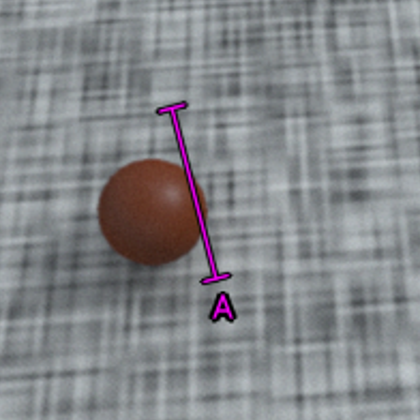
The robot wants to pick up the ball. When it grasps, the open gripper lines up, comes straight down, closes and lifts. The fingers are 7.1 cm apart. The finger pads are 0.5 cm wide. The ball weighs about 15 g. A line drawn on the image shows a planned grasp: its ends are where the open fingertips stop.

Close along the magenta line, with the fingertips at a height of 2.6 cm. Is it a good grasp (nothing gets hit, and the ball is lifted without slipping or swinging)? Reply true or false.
false
